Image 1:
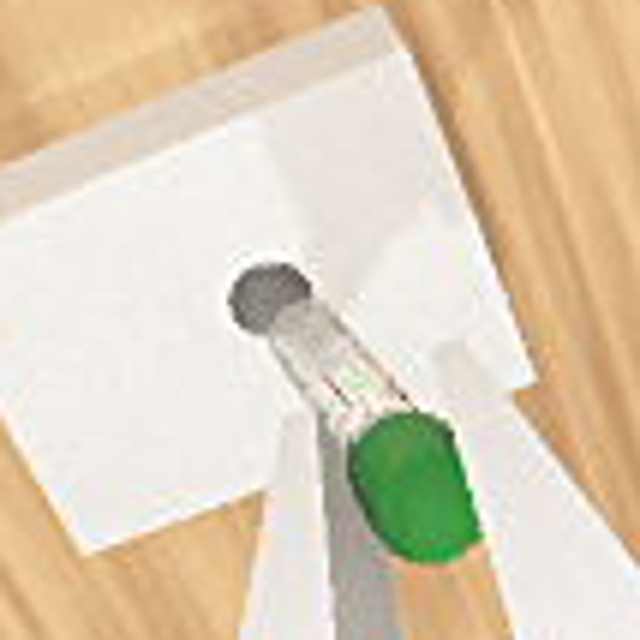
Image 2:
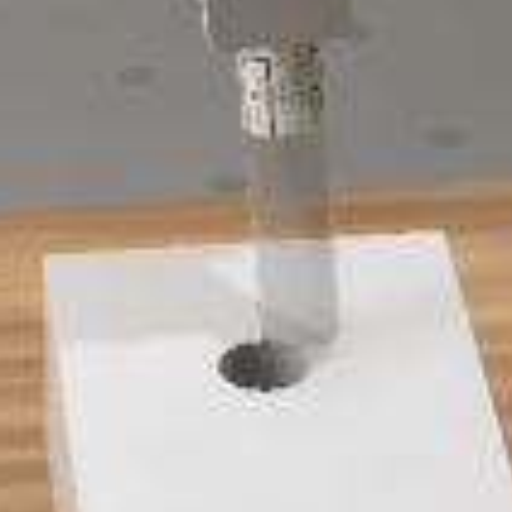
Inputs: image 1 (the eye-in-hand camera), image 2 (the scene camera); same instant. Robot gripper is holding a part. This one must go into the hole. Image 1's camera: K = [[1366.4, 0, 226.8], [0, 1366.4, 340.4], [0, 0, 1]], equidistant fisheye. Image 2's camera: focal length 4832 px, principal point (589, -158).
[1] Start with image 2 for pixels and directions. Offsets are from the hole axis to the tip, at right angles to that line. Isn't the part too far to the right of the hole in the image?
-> Yes

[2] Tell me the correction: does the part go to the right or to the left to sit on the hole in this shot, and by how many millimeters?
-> To the left, 5 millimeters

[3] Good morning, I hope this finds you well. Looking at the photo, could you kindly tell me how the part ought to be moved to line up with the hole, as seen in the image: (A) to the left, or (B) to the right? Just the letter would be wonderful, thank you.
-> A

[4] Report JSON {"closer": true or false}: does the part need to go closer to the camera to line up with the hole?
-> {"closer": true}

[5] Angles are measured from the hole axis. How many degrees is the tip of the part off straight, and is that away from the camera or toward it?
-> 11°, toward the camera

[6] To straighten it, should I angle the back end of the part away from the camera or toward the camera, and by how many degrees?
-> Toward the camera, 11 degrees

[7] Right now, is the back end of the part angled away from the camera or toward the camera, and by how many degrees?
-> Away from the camera, 11 degrees

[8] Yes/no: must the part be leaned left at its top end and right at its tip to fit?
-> no

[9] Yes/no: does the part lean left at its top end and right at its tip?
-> yes

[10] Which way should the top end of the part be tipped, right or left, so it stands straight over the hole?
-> It should be tipped right.
